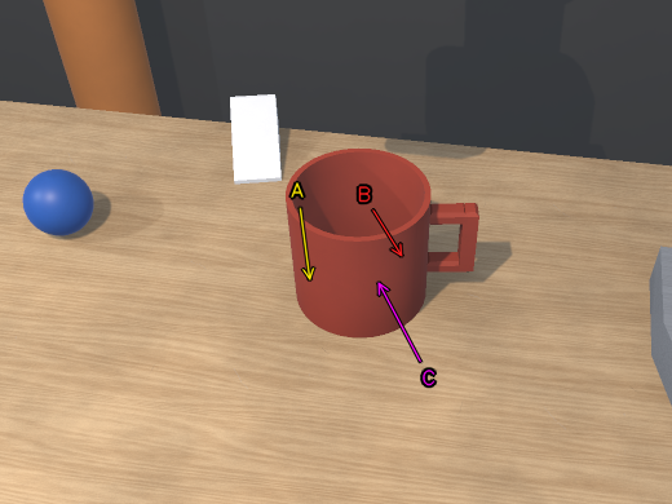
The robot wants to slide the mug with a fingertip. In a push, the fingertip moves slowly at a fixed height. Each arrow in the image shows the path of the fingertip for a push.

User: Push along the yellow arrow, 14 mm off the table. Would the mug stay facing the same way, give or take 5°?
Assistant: No.
